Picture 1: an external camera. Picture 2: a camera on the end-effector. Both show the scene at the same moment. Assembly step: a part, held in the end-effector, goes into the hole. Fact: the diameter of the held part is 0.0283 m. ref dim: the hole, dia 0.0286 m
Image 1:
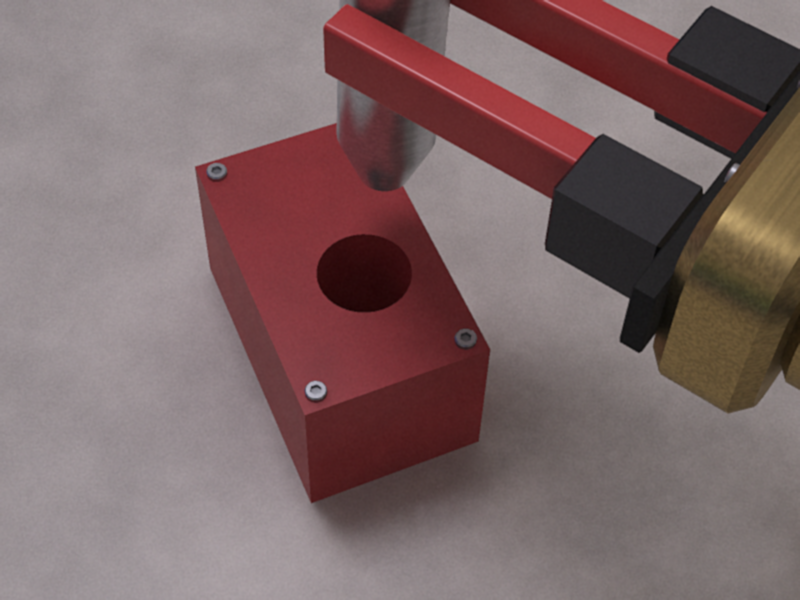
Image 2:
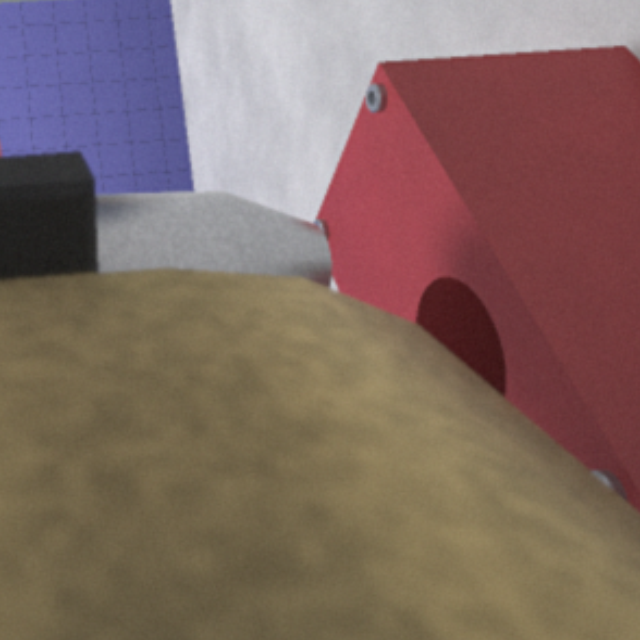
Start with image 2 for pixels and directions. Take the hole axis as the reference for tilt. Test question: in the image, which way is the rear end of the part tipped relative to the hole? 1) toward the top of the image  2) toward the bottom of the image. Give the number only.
1
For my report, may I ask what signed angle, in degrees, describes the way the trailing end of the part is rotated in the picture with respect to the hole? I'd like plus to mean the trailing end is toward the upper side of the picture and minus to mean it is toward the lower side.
+3°
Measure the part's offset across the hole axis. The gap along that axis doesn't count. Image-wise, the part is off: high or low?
High
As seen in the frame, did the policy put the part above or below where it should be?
Above
